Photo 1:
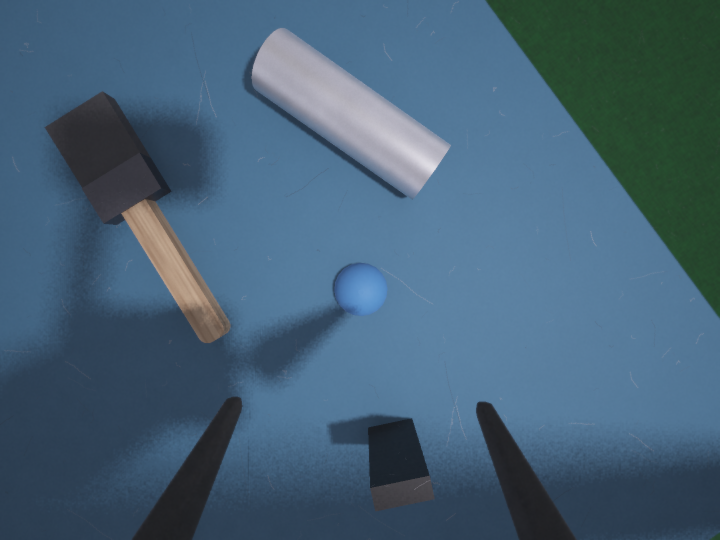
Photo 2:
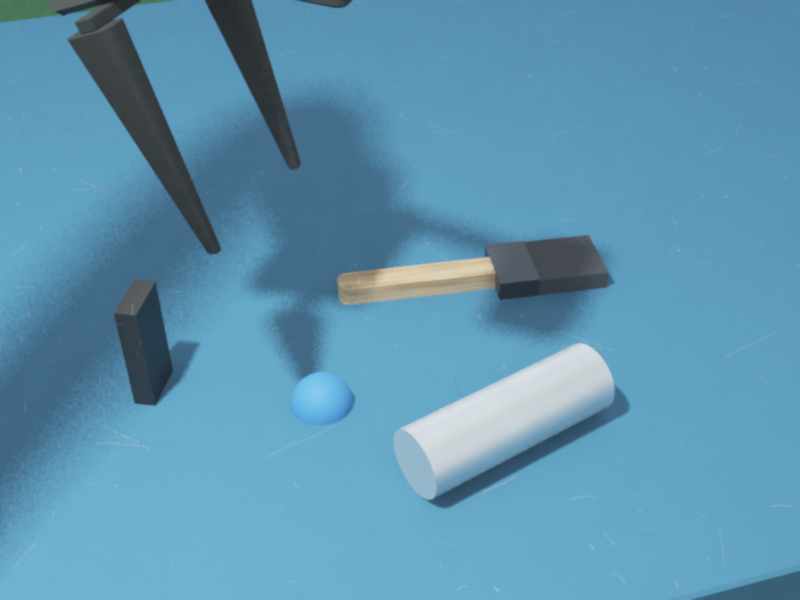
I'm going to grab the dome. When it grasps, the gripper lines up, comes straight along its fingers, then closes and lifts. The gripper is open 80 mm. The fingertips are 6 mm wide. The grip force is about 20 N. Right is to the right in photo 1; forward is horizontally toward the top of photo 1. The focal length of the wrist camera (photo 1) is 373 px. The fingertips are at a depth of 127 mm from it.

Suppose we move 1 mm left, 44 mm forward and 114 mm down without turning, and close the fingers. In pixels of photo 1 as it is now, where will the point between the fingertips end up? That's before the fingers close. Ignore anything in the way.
(359, 264)

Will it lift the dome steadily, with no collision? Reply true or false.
false

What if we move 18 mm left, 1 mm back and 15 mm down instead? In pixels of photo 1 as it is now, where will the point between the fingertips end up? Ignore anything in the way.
(311, 390)

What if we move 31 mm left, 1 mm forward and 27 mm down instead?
(285, 375)

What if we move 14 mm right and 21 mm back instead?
(399, 464)

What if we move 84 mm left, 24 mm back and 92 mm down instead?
(217, 381)

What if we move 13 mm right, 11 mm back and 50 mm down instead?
(387, 384)

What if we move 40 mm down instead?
(359, 369)

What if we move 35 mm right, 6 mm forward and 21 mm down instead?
(448, 367)

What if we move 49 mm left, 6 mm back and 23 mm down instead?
(237, 395)
